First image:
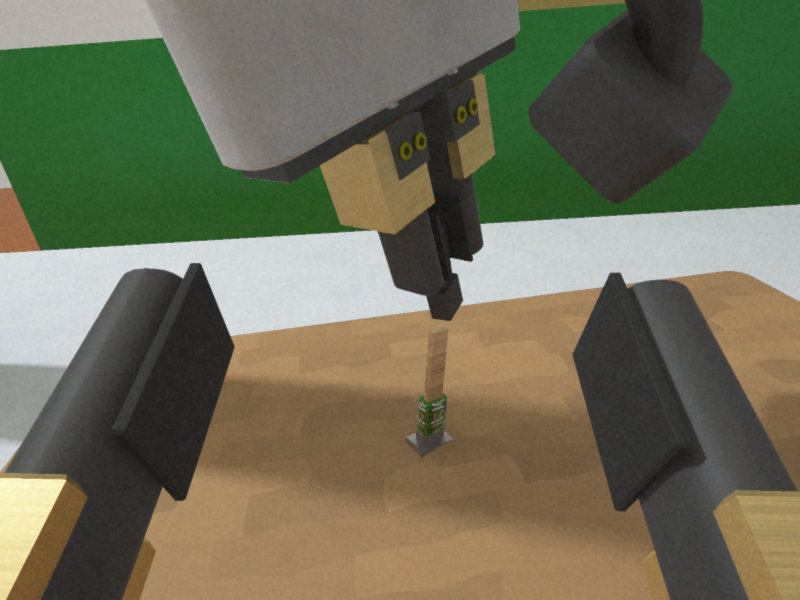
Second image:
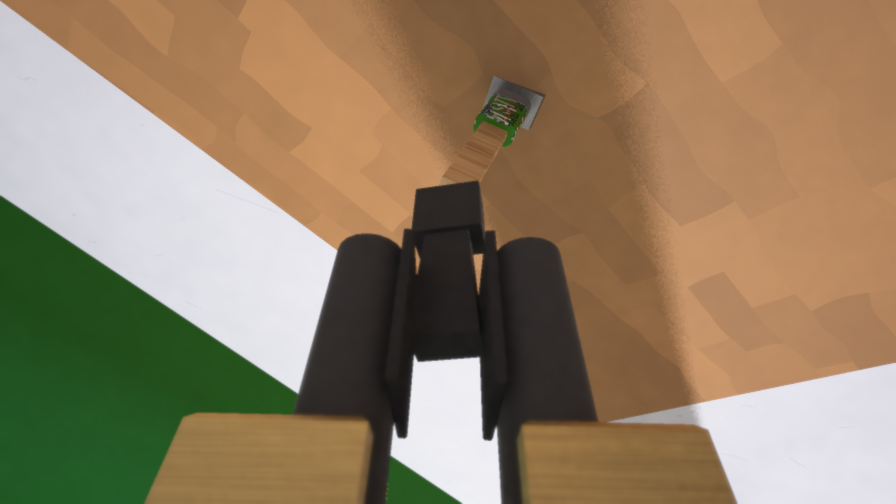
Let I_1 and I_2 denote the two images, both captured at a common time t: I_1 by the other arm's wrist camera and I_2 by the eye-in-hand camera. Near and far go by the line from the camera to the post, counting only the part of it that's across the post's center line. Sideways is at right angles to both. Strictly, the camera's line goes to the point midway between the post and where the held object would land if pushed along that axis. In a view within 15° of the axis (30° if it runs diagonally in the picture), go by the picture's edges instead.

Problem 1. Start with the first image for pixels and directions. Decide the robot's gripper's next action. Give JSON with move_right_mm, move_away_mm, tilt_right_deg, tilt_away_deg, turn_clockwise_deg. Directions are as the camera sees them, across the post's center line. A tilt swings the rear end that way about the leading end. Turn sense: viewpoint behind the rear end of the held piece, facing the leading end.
{"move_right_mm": -3.5, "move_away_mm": 6.4, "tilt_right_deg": 15, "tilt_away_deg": 14, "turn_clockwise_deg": 25}
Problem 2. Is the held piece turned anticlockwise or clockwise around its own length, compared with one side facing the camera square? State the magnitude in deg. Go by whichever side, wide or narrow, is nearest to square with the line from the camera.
32° clockwise
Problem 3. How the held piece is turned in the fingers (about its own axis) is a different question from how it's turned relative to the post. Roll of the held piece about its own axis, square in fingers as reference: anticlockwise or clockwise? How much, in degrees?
11° anticlockwise
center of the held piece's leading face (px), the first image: [447, 309]
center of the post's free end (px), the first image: [438, 330]
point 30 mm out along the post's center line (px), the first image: [443, 273]
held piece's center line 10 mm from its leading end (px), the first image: [443, 292]
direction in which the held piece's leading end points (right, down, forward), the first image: [0.24, 0.80, 0.56]
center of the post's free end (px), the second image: [455, 188]
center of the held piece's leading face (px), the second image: [450, 199]
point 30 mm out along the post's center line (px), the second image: [414, 252]
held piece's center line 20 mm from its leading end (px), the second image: [448, 256]
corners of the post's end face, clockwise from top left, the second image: [441, 176], [473, 190], [469, 200], [438, 186]
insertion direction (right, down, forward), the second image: [0.35, -0.62, 0.70]
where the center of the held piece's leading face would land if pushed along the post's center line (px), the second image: [468, 171]
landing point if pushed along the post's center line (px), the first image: [445, 336]
